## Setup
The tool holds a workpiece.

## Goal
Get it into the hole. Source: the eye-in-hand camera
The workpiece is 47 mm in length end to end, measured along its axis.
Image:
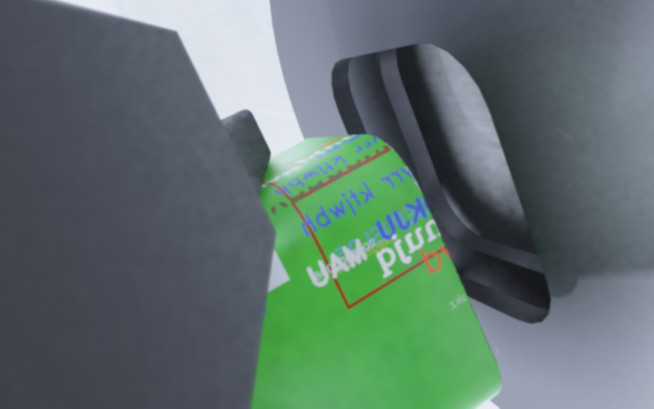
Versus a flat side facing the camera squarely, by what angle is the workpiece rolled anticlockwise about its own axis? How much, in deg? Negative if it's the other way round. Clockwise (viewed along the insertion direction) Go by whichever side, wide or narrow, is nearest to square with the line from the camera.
-21
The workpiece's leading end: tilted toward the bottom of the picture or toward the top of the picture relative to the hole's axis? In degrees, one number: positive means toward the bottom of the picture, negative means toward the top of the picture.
0
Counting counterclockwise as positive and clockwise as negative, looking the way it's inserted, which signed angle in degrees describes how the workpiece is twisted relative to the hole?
4°
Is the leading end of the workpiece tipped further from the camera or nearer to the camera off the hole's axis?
Nearer
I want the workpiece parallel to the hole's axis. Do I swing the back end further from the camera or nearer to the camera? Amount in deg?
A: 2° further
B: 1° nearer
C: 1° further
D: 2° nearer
D
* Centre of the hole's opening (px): (423, 180)
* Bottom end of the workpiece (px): (388, 251)
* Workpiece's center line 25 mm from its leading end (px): (278, 317)
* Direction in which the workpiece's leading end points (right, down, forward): [0.85, -0.45, 0.26]
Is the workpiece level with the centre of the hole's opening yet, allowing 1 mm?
No
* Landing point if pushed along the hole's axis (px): (444, 218)
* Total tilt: 2°
